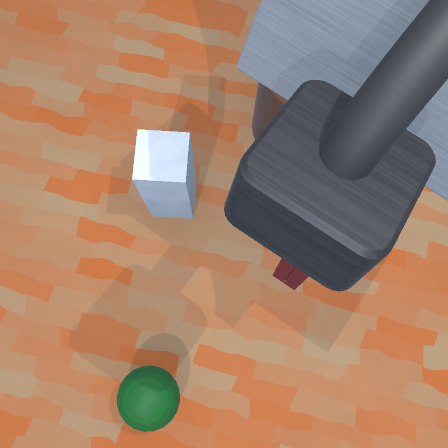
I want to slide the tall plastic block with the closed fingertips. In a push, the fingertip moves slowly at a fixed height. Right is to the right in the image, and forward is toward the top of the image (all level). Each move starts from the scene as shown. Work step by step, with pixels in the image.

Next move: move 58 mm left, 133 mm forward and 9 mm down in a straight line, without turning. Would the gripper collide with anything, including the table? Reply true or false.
Path of the gripper's tip: [288, 274] to [181, 50]
Height above the table: 119 mm to 110 mm
Nothing is in the way.
Answer: false

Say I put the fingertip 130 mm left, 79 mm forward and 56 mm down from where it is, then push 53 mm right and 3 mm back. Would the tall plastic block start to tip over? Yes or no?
Center of mass: [168, 179]
Path: [74, 165] to [155, 170]
The push is 63 mm up, and the edge of the base is 16 mm past the center of mass.
Tipping takes table friction over about 0.3, and most tables have more.
Answer: Yes
